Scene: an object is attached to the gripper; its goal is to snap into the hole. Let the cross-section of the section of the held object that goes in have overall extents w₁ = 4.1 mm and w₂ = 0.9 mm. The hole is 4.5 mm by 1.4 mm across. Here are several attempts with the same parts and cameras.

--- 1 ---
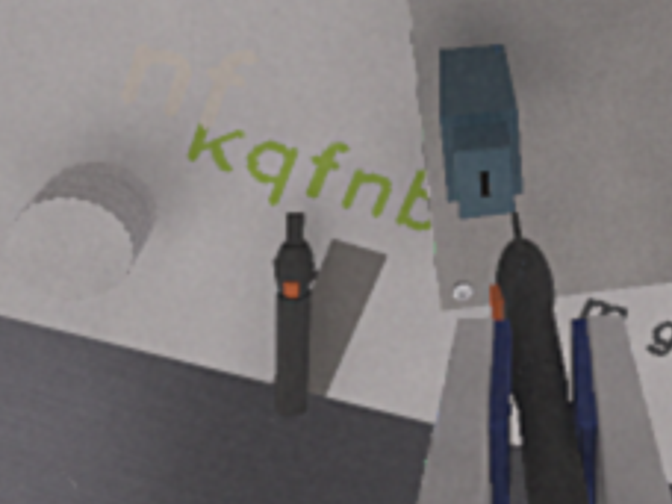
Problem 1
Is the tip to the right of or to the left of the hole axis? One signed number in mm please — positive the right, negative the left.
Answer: 3.8
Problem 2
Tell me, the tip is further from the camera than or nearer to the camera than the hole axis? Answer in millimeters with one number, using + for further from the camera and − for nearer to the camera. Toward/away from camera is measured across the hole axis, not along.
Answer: 1.2

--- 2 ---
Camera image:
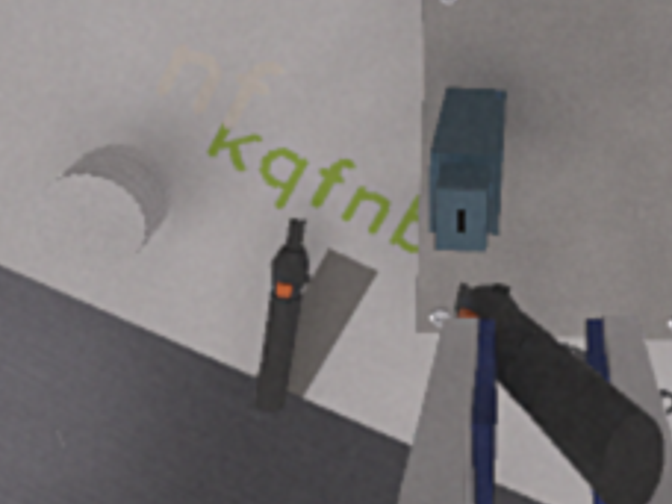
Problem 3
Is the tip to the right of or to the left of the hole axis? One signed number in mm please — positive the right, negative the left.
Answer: 1.3
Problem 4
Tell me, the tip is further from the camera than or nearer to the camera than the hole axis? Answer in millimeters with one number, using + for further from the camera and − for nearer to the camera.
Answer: 0.1

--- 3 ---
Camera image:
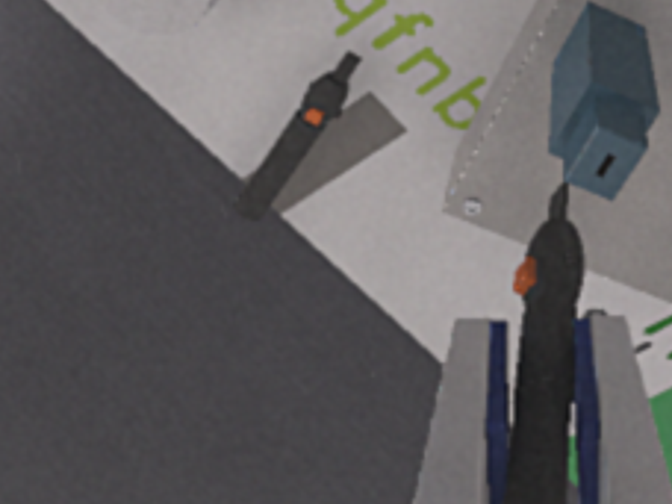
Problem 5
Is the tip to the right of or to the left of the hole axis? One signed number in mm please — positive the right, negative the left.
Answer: -7.1
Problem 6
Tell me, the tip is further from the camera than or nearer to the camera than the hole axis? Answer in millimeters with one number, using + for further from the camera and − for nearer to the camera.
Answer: -4.5

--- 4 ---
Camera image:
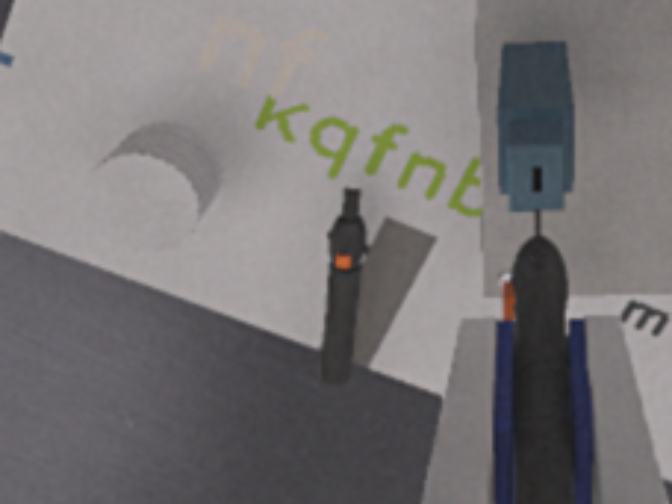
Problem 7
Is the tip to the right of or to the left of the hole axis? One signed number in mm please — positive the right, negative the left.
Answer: 0.0
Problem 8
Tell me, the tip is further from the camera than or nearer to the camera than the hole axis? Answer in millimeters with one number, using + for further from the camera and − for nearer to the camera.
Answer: 0.0

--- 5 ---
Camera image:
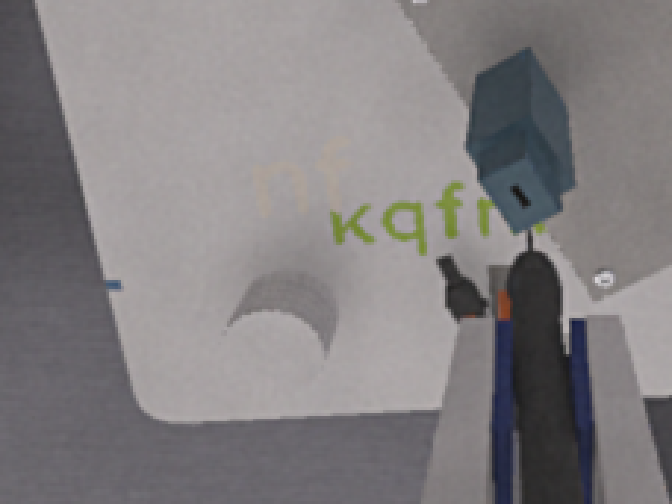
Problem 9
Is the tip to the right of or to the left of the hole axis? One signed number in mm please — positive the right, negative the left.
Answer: 1.4
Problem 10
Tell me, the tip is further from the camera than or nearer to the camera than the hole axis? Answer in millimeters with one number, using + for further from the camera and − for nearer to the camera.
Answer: 0.2
